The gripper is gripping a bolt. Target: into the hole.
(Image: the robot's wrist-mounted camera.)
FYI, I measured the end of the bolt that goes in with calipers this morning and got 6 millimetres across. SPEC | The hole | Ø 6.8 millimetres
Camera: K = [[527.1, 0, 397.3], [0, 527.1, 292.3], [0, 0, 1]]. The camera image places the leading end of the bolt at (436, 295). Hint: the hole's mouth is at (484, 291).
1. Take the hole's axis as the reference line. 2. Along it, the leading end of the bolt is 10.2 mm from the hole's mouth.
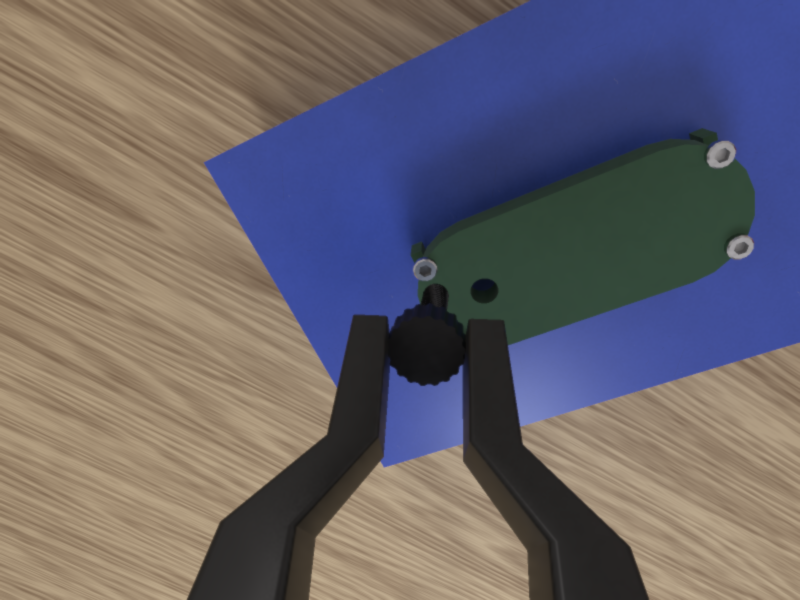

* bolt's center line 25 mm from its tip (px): (426, 348)
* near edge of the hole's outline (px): (483, 278)
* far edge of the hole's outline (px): (485, 303)
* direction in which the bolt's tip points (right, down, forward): [0.14, -0.38, 0.91]
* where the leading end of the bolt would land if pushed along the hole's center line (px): (436, 277)

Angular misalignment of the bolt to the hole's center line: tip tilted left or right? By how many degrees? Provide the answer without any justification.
right, 4 degrees

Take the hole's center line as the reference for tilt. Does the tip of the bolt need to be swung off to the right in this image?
No.

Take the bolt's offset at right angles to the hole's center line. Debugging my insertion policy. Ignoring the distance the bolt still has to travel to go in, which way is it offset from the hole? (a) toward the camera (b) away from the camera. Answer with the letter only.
a

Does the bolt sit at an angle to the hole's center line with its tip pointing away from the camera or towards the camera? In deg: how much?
away, 3 degrees
